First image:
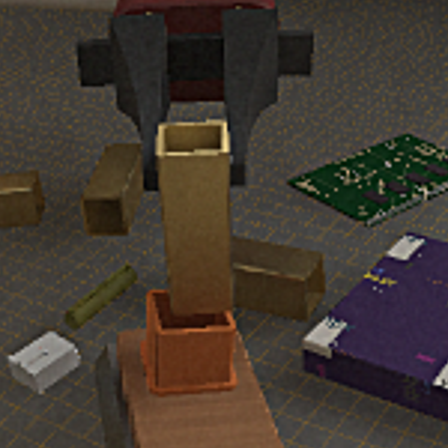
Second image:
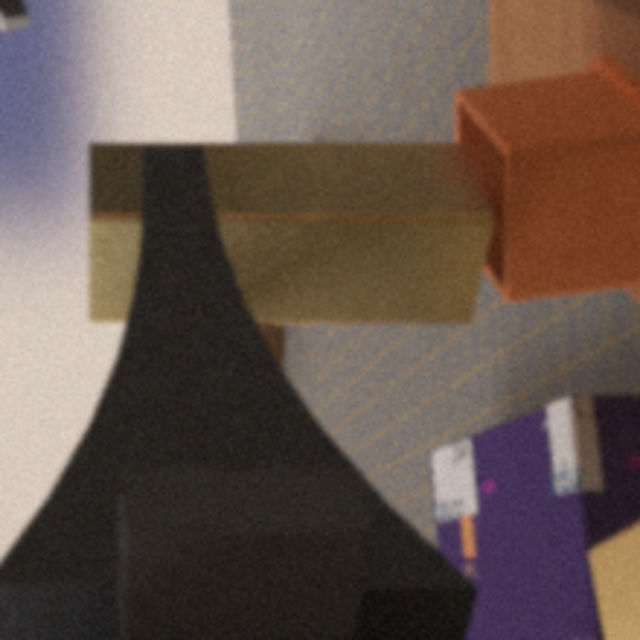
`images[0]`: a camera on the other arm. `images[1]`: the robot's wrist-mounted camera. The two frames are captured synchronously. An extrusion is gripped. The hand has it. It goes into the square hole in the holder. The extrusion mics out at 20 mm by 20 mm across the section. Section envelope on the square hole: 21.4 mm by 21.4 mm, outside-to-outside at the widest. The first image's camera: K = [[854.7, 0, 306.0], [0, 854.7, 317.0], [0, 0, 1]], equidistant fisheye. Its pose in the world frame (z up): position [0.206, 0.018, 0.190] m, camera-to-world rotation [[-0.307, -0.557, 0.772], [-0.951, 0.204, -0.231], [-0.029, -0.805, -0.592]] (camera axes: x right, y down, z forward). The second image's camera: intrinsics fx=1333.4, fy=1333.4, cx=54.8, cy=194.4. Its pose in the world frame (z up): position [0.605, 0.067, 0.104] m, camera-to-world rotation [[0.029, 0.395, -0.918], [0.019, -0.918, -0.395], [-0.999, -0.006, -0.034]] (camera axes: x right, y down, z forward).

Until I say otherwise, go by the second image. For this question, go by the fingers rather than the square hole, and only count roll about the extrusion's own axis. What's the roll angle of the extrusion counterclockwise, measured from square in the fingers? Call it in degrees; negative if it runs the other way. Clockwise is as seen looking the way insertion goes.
0
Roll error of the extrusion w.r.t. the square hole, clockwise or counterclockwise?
clockwise
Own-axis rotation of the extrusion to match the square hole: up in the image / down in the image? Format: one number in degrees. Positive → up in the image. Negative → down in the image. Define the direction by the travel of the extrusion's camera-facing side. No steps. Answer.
10
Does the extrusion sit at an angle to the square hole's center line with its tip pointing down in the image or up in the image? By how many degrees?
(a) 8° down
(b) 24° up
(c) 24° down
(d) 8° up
a
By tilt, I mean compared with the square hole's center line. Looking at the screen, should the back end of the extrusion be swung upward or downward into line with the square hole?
downward
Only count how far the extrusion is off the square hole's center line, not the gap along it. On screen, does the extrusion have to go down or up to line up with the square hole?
Up
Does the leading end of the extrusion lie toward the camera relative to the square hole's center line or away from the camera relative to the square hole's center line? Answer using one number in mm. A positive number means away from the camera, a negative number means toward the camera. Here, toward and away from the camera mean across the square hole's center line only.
-0.8
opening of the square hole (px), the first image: (190, 308)
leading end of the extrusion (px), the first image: (202, 294)
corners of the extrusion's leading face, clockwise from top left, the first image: (171, 277), (232, 273), (235, 311), (170, 315)
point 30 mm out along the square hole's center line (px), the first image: (195, 225)
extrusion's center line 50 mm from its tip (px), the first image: (193, 154)
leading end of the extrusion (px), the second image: (466, 232)
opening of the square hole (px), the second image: (480, 193)
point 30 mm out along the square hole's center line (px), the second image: (279, 221)
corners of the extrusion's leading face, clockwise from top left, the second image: (461, 138), (494, 217), (470, 329), (441, 246)
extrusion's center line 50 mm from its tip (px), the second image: (125, 231)
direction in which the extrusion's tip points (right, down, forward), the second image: [1.00, 0.00, -0.03]
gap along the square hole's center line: 3.2 mm
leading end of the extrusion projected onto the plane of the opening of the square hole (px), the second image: (488, 229)
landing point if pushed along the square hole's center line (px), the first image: (202, 302)
